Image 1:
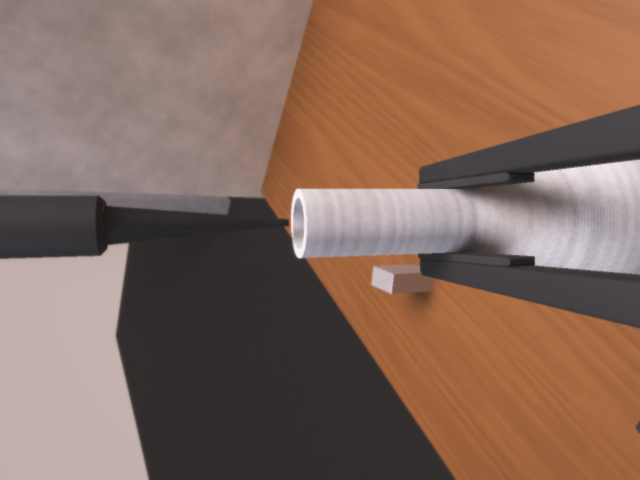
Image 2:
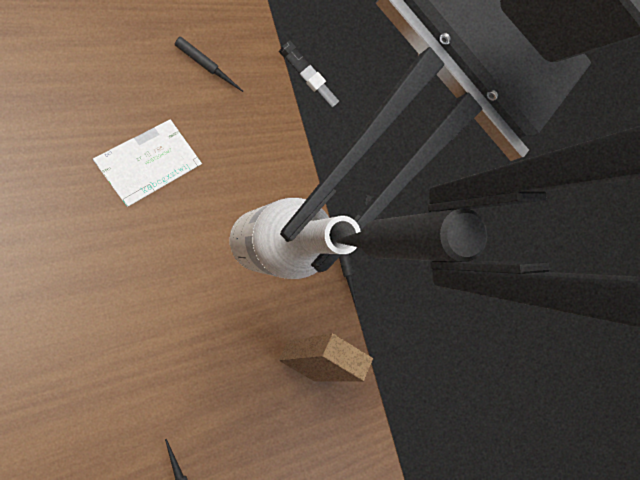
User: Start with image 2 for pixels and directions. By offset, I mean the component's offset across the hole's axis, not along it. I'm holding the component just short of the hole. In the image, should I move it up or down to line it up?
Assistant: up
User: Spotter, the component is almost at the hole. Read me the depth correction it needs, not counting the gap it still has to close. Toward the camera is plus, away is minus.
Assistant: -2 mm
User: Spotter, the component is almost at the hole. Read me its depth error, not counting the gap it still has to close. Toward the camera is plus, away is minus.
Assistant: +2 mm
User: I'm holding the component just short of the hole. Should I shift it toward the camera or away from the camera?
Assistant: I should shift it away from the camera.
